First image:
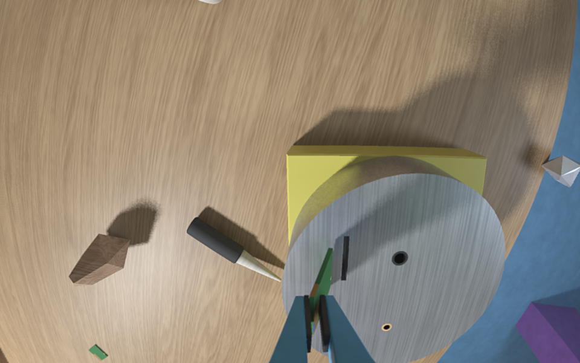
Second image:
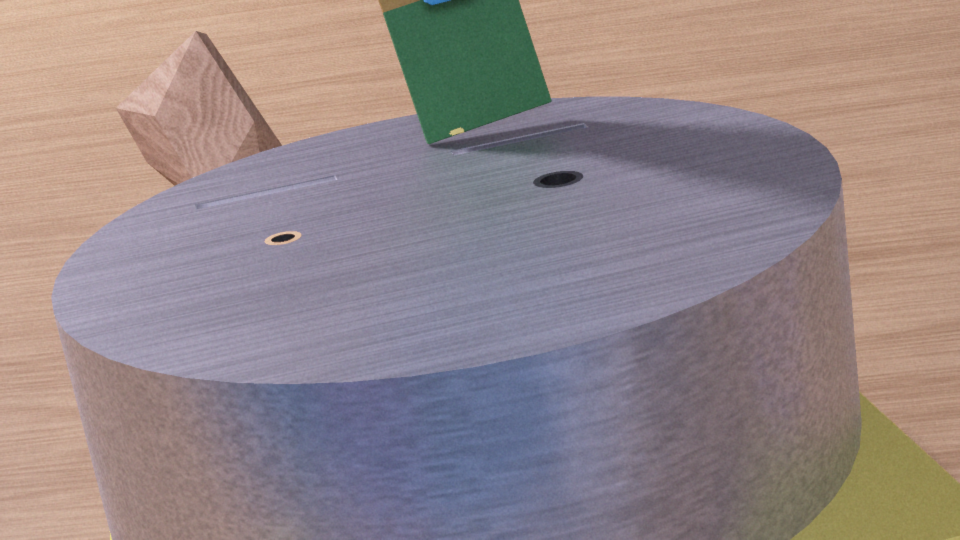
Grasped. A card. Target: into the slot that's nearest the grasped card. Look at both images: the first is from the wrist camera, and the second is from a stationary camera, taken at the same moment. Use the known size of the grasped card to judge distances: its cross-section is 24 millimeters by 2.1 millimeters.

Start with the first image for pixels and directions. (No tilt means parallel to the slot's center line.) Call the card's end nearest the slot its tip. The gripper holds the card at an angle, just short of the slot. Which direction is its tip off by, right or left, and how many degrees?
Right, 15 degrees
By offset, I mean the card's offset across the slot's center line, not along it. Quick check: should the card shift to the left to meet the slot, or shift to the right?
It should shift to the right.
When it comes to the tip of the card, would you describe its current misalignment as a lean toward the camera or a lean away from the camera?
Toward
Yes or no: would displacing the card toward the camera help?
Yes
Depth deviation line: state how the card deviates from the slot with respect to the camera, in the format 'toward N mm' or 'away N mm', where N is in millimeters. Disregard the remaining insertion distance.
away 2.6 mm
